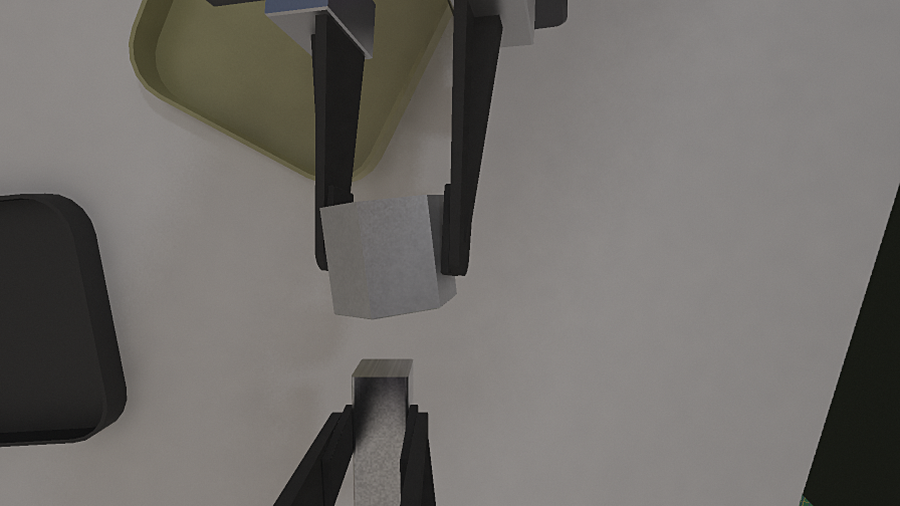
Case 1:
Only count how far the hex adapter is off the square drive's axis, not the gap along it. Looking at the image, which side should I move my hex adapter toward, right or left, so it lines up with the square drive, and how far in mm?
Left, 3 mm

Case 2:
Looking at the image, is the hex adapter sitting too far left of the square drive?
No

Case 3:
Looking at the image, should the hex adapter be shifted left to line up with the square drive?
Yes

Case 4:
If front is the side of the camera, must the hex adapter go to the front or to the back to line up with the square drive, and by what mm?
To the front, 5 mm.

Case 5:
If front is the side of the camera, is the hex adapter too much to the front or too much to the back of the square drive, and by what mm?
Too much to the back, 5 mm.

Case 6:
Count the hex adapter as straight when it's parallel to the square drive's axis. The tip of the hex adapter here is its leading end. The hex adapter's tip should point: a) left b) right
a
